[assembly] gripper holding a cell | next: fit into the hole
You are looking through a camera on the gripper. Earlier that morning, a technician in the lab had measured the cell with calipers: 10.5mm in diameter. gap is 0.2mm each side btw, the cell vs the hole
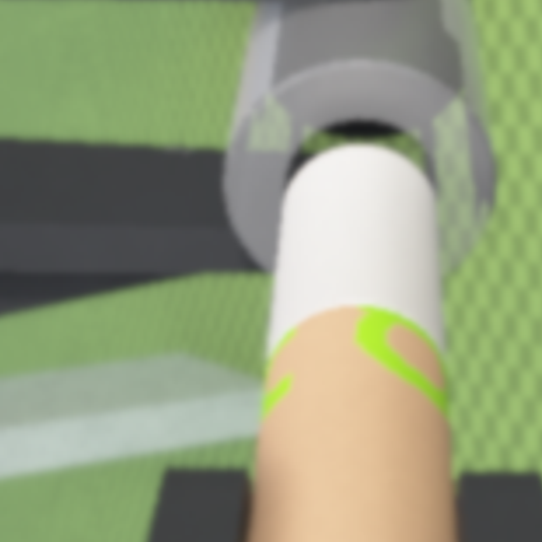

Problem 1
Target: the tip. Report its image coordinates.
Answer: (360, 212)
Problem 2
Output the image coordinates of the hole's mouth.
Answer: (361, 188)
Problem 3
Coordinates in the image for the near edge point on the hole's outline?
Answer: (362, 118)
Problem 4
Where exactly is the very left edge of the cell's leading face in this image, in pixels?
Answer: (287, 211)
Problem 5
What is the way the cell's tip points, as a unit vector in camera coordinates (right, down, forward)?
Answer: [-0.02, -0.32, 0.95]
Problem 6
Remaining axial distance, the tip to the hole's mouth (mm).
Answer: 3.6 mm
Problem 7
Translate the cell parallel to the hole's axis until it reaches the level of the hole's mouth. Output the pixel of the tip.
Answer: (361, 188)
